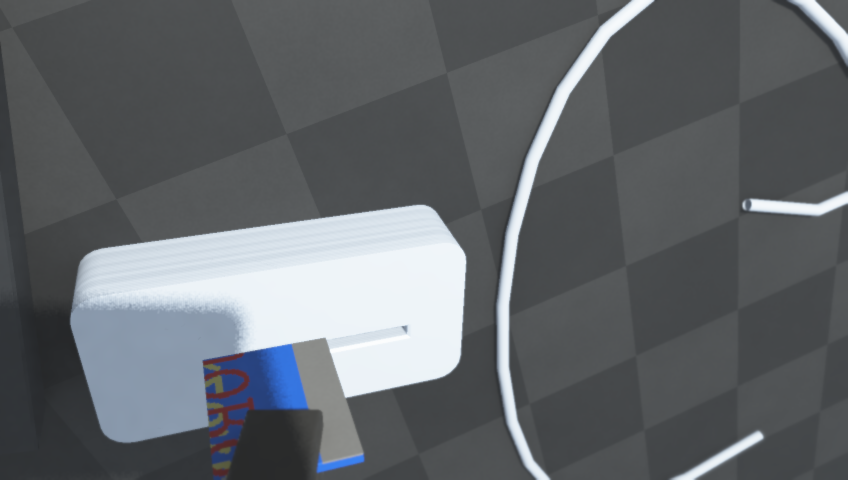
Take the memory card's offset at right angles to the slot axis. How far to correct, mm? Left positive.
-19.8 mm

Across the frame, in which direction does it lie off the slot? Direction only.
left

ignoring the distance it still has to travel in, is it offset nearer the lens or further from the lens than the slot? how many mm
nearer the lens, 21.8 mm
